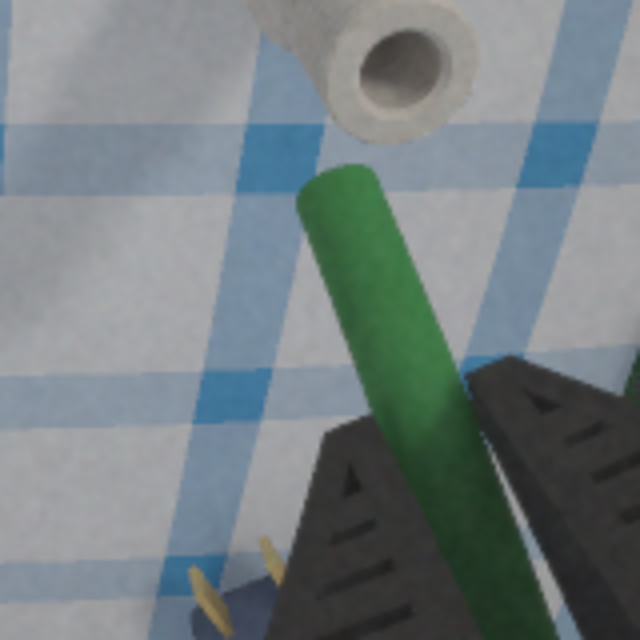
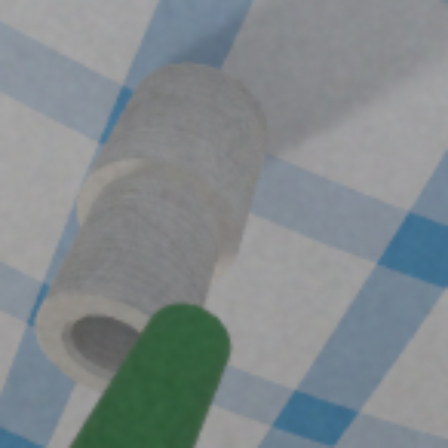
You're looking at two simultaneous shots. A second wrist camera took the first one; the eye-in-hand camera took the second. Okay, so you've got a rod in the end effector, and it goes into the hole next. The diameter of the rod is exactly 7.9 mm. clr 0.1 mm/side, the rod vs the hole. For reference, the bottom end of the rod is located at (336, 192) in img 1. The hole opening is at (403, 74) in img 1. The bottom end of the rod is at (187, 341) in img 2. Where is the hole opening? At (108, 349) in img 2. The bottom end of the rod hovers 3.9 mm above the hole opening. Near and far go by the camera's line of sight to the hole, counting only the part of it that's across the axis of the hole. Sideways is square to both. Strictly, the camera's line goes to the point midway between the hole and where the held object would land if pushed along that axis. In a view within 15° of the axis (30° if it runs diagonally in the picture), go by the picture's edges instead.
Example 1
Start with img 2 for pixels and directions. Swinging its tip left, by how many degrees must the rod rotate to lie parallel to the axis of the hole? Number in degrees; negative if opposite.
5
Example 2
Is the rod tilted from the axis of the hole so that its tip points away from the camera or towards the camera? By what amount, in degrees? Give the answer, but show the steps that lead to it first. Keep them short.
If it were straight, the rod would be seen about 46° from end-on
It's seen about 28° from end-on
Its tail end leans 46 - 28 = 18° towards the camera, so its tip points away from the camera
=> Away, 18°
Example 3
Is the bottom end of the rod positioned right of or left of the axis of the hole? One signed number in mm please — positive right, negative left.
6.7
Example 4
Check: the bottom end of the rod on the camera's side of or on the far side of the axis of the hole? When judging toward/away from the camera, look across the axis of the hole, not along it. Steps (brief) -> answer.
Img 2: tip at (187, 341), hole at (108, 349)
Img 1: tip at (336, 192), hole at (403, 74)
Let g be the gap along the axis, d the offset away from img 2's camera, and s the offset to the right in img 2
s ≈ 6.7 mm
In img 2 it looks -3.5 mm out along the axis: 0.74 g + 0.67 d - 0.03 s = -3.5
In img 1 it looks 5.2 mm out along the axis: 0.59 g - 0.65 d - 0.48 s = 5.2
Solving: g = 4.0 mm, d = -9.3 mm
=> Camera's side
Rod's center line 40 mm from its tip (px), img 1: (490, 600)
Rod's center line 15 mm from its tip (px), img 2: (150, 416)
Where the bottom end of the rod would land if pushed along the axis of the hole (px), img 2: (196, 314)
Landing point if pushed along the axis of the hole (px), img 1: (324, 168)
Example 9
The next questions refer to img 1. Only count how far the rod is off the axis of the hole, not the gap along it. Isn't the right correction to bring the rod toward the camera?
Yes
